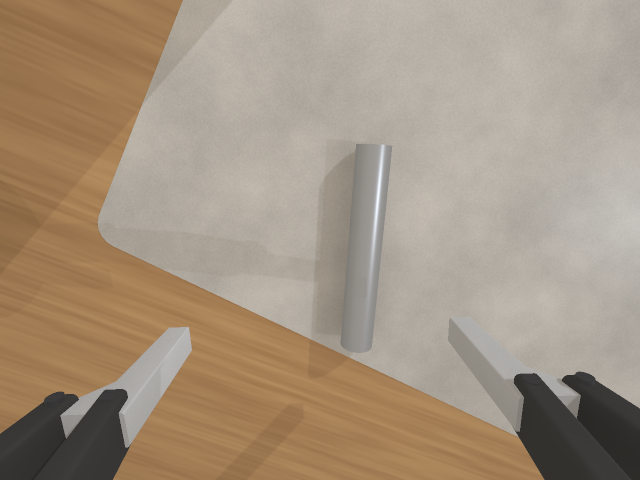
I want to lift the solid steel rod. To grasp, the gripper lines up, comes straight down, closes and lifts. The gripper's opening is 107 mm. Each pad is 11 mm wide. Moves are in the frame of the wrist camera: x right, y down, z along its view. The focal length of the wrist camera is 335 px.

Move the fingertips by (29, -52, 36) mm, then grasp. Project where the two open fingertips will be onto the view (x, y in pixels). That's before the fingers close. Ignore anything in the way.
(272, 219) and (477, 212)

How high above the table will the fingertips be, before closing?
5 mm

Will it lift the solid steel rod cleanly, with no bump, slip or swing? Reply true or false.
true

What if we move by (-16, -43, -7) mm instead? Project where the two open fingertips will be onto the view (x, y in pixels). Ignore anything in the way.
(142, 235) and (415, 226)

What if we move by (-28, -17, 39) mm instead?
(166, 285) and (367, 277)

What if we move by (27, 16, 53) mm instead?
(273, 339) and (460, 332)

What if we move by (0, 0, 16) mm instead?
(204, 328) and (435, 320)
